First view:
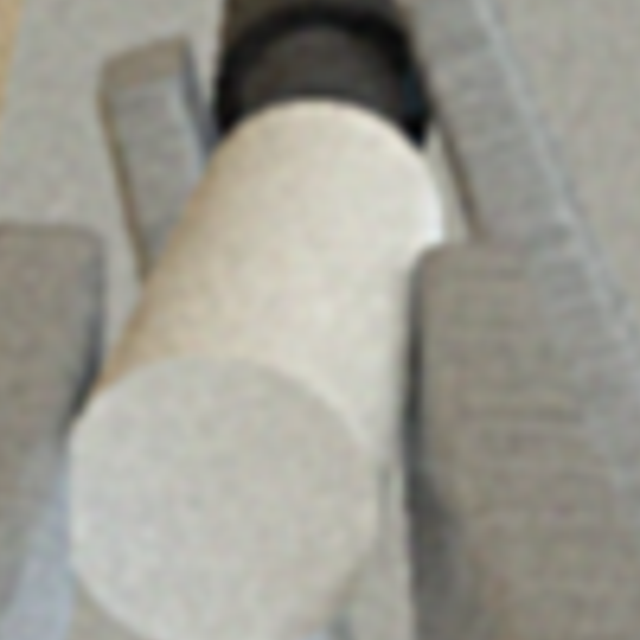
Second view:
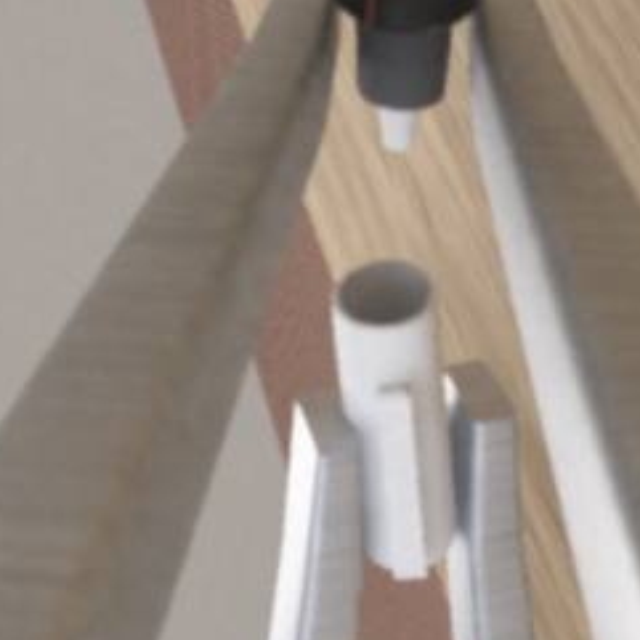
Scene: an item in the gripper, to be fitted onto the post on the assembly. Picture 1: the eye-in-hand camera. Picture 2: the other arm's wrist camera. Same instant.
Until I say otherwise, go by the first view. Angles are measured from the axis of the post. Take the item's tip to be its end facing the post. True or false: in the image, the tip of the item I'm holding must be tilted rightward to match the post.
False
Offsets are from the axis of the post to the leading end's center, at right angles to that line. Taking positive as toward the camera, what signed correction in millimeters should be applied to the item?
-4.8 mm
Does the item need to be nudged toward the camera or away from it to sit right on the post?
Away from it
